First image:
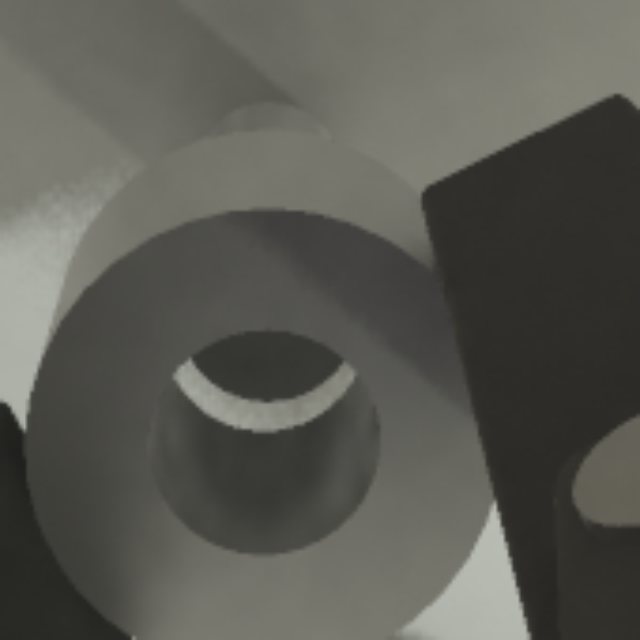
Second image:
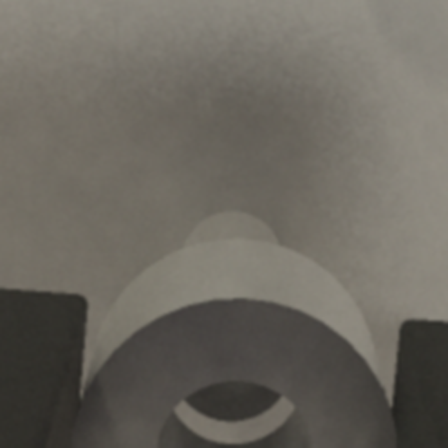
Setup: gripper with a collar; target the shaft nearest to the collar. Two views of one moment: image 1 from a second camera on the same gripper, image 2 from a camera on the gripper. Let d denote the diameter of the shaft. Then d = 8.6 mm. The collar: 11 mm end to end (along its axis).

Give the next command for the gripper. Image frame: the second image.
It's lined up and straight, so slide it straight on.
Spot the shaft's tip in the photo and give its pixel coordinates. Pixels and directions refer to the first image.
(269, 314)
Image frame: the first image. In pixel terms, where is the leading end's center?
(265, 332)
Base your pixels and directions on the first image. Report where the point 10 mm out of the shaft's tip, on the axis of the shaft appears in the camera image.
(269, 412)
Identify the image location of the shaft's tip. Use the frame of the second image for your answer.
(232, 362)
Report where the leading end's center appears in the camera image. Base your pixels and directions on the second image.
(234, 376)
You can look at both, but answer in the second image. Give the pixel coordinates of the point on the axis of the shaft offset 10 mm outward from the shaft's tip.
(232, 433)
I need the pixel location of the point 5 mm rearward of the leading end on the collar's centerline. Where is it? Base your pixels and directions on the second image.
(234, 412)
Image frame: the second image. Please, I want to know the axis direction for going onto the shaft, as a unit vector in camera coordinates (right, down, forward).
[-0.04, -0.07, 1.00]
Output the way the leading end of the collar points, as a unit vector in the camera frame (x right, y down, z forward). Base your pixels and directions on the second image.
[-0.04, -0.07, 1.00]
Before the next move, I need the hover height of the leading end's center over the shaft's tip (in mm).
2.1 mm
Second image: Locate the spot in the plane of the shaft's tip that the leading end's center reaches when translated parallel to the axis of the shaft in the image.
(234, 363)
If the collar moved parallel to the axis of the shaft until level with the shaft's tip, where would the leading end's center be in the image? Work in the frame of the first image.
(265, 314)
